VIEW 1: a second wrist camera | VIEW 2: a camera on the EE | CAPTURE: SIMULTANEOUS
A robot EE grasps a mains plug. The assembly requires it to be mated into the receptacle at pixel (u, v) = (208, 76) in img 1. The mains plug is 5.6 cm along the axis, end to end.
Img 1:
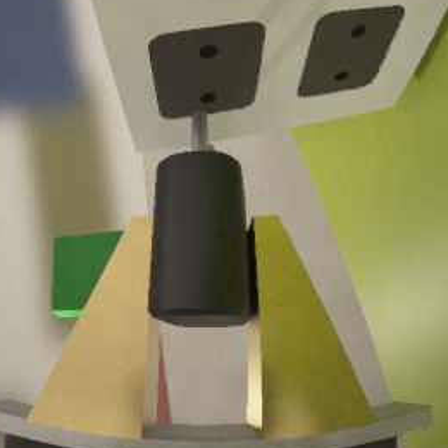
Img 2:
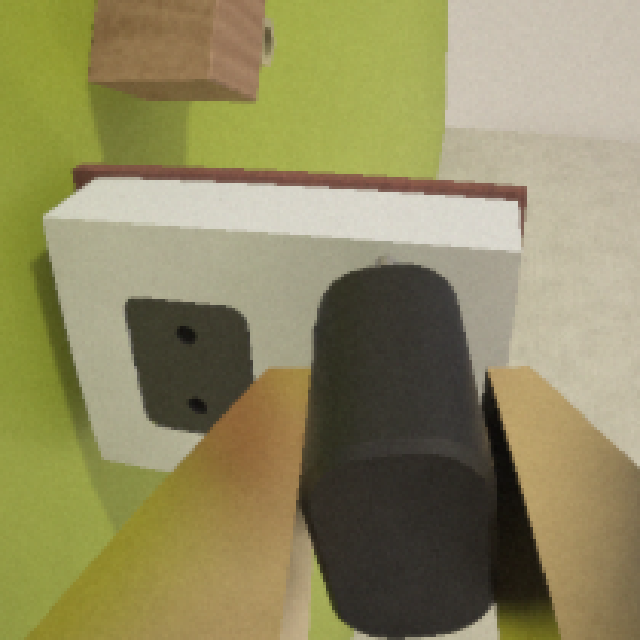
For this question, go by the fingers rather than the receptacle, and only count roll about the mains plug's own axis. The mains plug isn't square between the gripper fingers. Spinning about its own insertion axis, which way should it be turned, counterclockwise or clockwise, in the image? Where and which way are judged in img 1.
clockwise

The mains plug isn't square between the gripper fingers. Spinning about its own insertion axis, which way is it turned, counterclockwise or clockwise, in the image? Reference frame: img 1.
counterclockwise

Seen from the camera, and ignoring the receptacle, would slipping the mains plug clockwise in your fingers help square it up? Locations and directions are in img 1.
Yes

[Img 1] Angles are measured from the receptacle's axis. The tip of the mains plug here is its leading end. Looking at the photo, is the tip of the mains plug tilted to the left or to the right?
To the right.

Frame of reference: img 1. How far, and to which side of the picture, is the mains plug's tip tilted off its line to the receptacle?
10° to the right

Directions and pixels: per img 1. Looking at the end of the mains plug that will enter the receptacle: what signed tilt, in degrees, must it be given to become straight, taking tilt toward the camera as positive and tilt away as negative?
3°

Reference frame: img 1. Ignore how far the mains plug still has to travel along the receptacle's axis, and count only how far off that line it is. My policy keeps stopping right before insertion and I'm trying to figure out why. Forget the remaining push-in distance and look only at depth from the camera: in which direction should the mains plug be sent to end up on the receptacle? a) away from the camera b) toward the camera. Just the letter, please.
b

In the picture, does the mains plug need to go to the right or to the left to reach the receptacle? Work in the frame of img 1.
It needs to go to the right.

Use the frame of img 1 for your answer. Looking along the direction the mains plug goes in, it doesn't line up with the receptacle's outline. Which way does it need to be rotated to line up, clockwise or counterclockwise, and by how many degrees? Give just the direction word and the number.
clockwise 8
